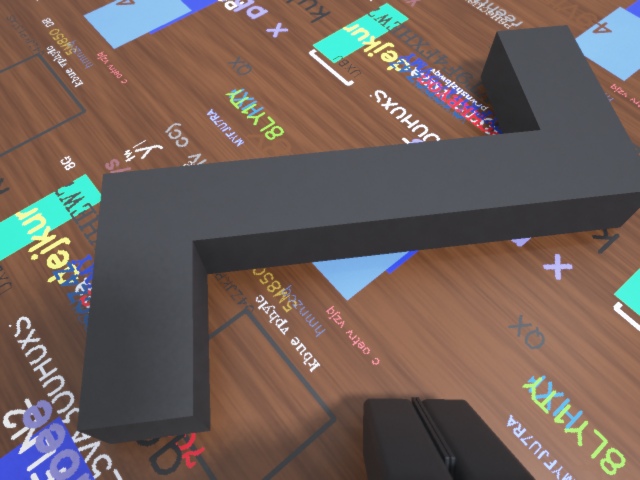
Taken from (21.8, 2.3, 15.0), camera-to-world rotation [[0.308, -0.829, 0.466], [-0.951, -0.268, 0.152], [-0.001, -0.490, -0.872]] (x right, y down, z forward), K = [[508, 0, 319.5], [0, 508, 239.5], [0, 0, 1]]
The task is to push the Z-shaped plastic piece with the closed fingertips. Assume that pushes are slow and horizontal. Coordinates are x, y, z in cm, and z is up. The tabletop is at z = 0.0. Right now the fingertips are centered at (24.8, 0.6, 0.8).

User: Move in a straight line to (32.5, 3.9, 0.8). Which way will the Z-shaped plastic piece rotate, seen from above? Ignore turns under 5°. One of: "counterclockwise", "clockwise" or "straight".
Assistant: straight

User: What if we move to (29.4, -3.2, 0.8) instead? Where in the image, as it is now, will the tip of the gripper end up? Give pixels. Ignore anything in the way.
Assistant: (575, 313)

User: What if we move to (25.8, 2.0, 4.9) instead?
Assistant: (393, 324)
